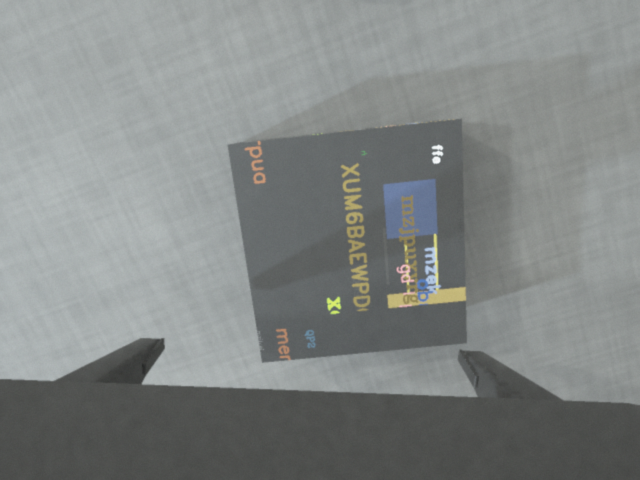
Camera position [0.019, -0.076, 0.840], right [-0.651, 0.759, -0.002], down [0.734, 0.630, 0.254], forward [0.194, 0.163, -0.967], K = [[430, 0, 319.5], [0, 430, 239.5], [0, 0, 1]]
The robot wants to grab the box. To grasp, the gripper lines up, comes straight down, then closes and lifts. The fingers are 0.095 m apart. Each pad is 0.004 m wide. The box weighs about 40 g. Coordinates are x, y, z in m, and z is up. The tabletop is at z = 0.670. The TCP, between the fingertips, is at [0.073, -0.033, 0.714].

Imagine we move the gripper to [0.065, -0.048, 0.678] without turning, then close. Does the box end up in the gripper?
No

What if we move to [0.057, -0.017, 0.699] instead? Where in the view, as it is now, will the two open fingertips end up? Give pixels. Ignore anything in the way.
[242, 317] and [508, 328]

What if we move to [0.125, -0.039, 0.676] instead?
[114, 376] and [335, 384]

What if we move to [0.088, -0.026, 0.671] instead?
[192, 327] and [413, 335]

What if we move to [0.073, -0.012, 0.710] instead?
[219, 373] and [497, 384]

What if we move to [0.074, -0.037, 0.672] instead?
[191, 290] and [418, 299]

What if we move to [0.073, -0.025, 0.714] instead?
[184, 357] and [475, 368]
